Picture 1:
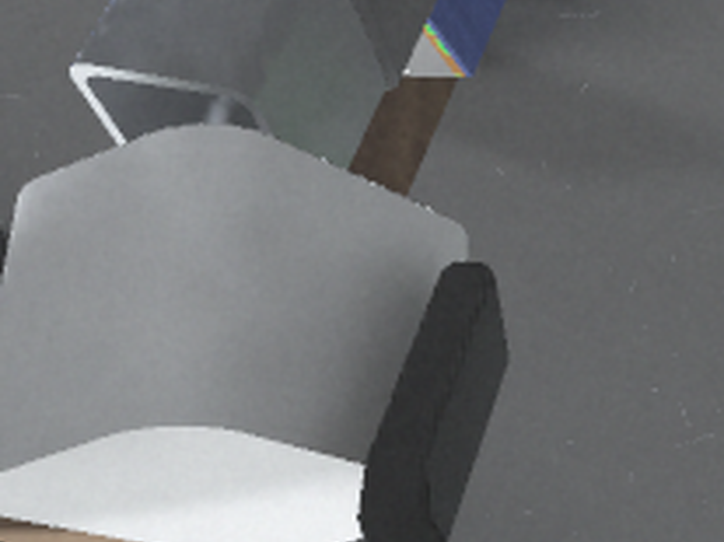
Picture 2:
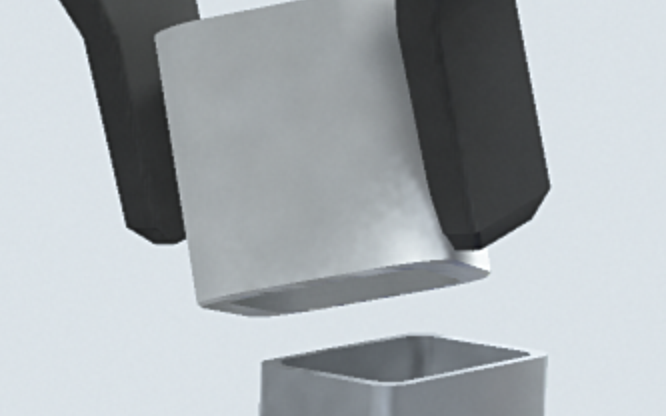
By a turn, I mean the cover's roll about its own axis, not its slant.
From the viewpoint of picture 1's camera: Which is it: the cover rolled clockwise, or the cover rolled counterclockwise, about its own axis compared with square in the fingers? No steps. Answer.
counterclockwise
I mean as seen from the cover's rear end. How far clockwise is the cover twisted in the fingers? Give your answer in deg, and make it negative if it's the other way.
-28
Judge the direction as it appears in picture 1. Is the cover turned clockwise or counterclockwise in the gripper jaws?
counterclockwise
